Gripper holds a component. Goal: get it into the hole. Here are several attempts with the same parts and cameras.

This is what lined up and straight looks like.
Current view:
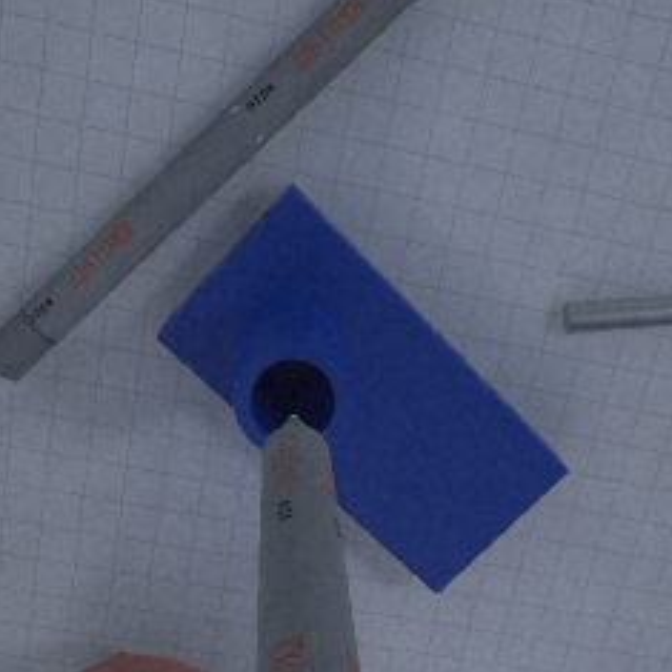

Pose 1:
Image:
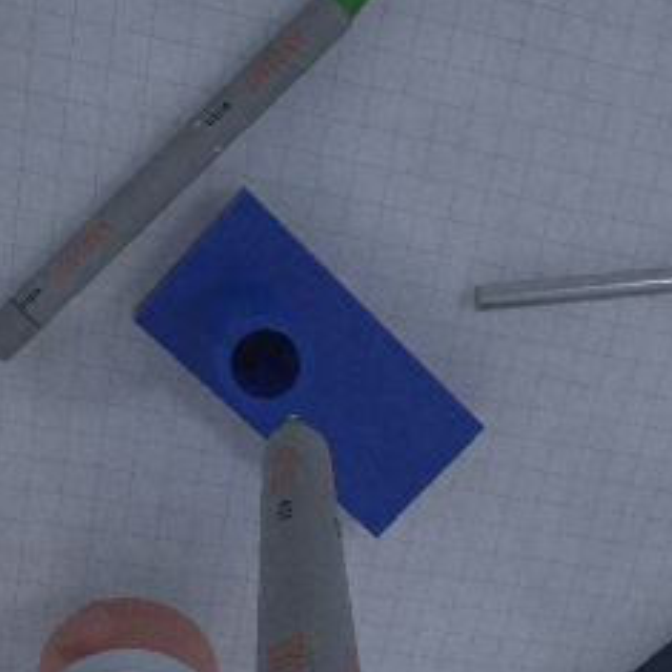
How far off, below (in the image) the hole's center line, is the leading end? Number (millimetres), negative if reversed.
-3.5

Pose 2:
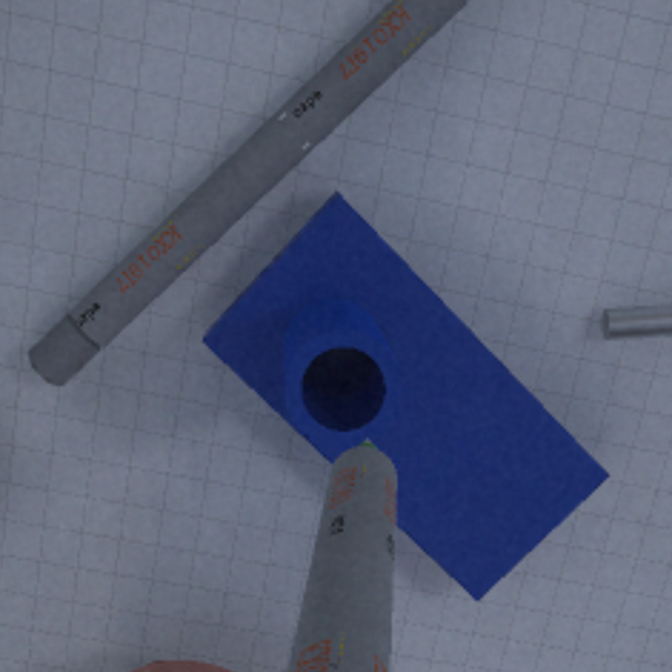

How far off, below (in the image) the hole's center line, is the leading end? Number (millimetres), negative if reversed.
6.2
